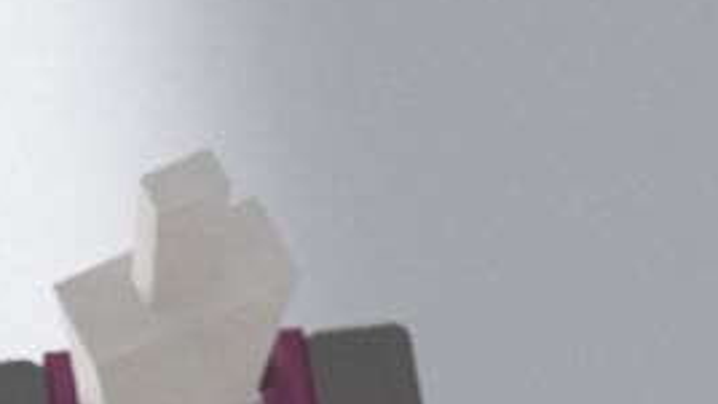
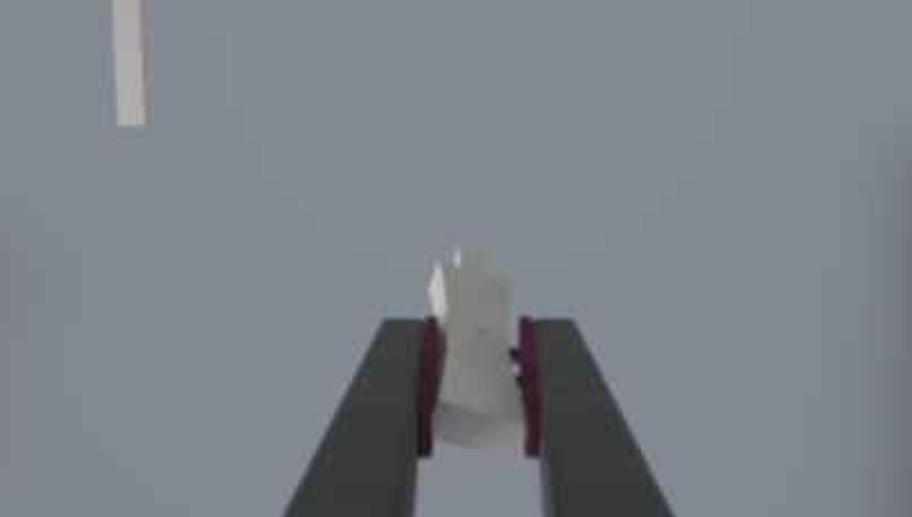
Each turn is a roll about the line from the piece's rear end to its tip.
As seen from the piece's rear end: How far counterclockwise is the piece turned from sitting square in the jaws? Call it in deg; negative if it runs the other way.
-19
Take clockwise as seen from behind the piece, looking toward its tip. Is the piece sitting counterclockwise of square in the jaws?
no
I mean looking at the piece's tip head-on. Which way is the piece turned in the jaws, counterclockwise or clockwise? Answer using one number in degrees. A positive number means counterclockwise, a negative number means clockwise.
19
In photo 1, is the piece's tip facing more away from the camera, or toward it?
toward
